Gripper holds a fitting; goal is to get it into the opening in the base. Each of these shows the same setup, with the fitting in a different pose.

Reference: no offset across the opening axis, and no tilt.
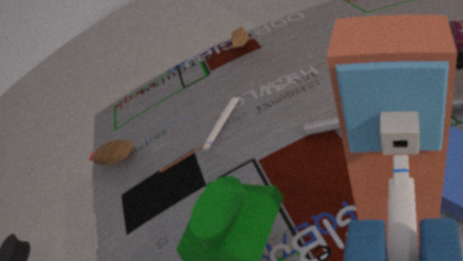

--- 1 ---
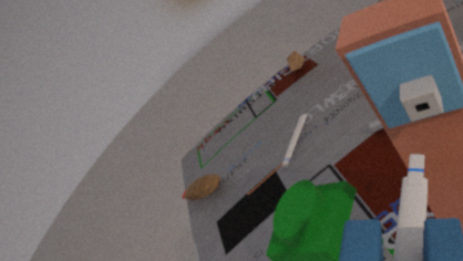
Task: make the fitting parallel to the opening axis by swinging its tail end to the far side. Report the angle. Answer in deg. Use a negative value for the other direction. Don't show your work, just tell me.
-0.3
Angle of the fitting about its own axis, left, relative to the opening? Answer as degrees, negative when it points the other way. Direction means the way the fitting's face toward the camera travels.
-20.5
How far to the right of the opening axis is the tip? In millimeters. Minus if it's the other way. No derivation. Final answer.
-2.7
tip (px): (417, 157)
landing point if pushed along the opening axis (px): (413, 111)
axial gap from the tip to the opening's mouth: 20.6 mm

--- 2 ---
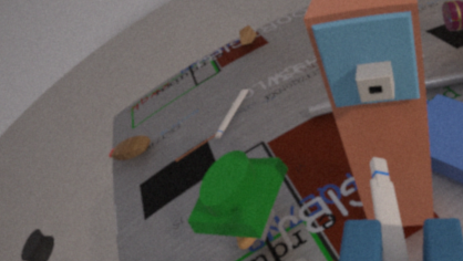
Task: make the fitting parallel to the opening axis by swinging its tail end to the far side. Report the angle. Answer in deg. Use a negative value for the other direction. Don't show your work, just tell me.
2.0
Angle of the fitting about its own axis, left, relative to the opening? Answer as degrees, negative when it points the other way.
-31.3
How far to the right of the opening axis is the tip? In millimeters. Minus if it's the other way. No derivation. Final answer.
1.3
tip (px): (377, 161)
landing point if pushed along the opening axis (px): (379, 103)
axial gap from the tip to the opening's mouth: 26.5 mm

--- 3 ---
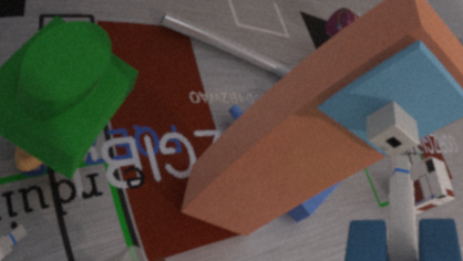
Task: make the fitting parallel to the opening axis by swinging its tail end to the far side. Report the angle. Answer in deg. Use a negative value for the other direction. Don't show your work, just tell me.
5.6
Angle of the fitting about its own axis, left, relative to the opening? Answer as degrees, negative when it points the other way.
35.1
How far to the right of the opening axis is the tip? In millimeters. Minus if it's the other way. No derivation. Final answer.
1.5
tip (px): (400, 158)
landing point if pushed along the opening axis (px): (400, 152)
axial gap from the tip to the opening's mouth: 2.0 mm

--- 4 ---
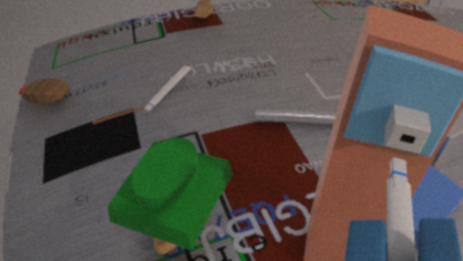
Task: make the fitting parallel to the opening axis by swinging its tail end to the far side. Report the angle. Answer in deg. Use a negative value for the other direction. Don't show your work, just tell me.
-0.9
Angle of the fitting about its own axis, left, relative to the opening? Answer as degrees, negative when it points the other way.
-2.6
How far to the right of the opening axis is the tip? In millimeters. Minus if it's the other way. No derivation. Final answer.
-3.4
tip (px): (397, 161)
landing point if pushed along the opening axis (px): (396, 144)
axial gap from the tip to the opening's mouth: 7.9 mm

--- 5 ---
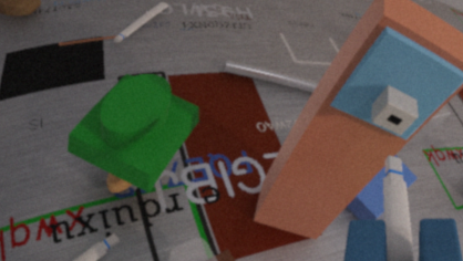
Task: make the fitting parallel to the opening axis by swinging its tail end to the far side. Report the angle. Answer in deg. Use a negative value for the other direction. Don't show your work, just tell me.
1.2
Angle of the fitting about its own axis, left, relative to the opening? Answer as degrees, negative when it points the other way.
9.5
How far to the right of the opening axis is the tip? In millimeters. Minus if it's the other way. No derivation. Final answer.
-0.7
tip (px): (392, 160)
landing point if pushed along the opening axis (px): (392, 122)
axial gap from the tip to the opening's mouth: 16.4 mm

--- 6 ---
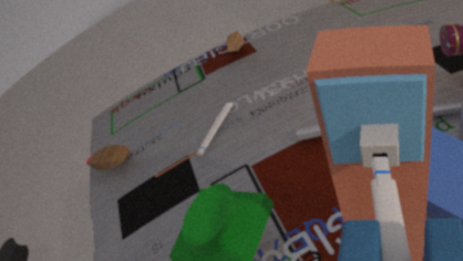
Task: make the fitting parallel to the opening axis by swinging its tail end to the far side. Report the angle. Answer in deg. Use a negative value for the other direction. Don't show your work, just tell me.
1.1
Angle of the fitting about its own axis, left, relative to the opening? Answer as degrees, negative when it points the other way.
-12.0
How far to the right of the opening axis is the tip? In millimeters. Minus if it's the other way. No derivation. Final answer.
-0.1
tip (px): (379, 160)
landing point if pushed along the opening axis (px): (379, 149)
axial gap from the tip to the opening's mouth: 4.2 mm

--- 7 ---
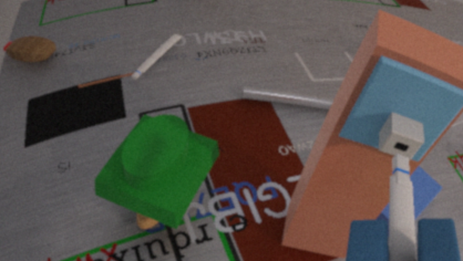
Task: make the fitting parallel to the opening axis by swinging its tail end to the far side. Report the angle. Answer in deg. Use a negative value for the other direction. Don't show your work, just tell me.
0.2
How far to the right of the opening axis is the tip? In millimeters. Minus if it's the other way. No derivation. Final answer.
-0.4
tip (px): (400, 158)
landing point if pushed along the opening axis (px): (399, 133)
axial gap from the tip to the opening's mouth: 10.6 mm
